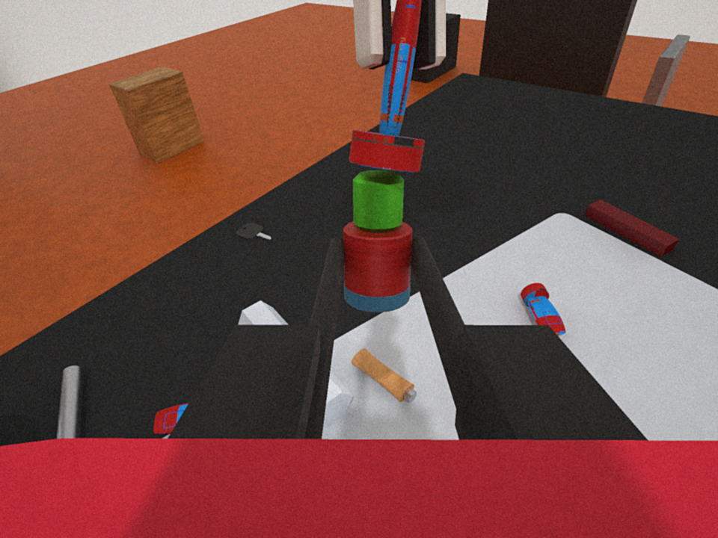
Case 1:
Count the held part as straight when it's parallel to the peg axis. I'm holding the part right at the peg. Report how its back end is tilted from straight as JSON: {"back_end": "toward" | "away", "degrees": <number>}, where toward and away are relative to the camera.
{"back_end": "away", "degrees": 5}
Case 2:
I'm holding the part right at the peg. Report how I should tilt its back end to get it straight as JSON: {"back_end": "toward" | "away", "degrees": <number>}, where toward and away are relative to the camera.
{"back_end": "toward", "degrees": 5}
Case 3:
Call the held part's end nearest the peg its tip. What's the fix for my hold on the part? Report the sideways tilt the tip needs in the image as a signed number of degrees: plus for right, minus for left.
8°
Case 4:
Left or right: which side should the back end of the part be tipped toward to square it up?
Left
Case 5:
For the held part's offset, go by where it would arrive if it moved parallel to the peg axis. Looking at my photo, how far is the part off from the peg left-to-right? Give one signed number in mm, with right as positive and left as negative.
+1.7 mm
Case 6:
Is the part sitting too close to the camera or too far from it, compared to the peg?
Too close
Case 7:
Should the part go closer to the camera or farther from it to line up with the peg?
Farther
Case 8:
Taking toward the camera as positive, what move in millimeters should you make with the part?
-3.1 mm
